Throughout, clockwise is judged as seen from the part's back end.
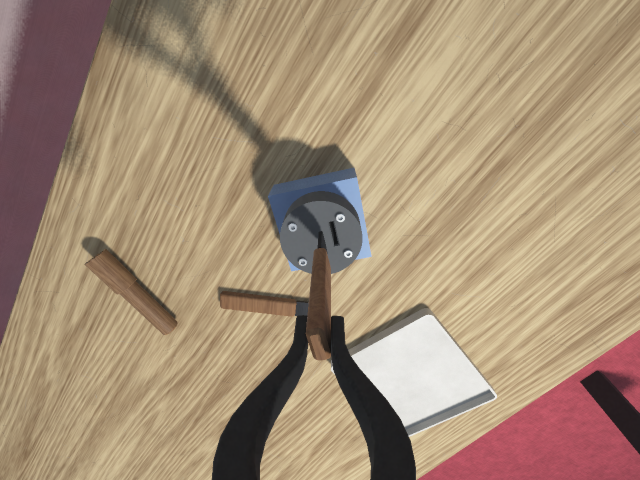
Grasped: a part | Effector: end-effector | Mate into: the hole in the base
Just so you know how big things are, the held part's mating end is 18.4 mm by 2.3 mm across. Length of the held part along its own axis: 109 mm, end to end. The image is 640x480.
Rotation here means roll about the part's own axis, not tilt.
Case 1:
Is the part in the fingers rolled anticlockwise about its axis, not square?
yes
